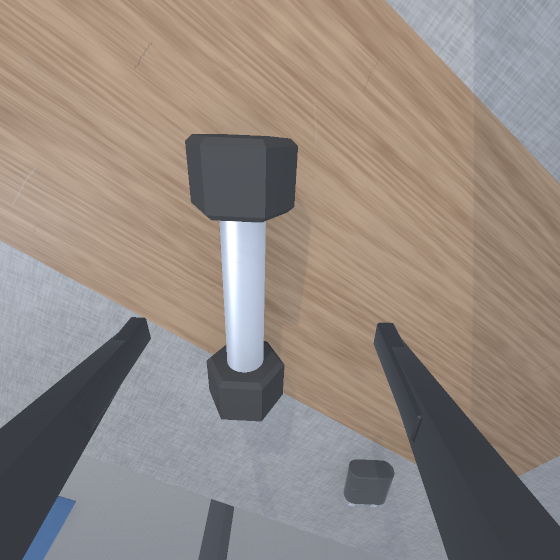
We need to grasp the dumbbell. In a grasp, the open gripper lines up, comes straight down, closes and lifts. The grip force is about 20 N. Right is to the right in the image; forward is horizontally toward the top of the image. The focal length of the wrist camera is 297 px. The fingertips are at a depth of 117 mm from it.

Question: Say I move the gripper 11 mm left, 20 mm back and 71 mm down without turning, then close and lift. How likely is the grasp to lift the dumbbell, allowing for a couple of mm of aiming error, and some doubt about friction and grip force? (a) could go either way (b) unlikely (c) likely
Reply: c

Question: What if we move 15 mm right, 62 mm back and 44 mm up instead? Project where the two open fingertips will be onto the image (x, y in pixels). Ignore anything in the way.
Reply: (175, 541) and (424, 551)

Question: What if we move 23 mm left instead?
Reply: (93, 327) and (316, 332)

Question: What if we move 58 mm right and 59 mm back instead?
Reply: (293, 429) and (480, 435)

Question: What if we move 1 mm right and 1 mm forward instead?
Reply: (150, 326) and (377, 331)

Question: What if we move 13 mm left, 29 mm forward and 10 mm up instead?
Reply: (78, 273) and (353, 278)

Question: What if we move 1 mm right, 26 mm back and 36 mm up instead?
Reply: (120, 457) and (393, 466)

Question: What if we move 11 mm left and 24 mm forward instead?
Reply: (105, 272) and (354, 277)
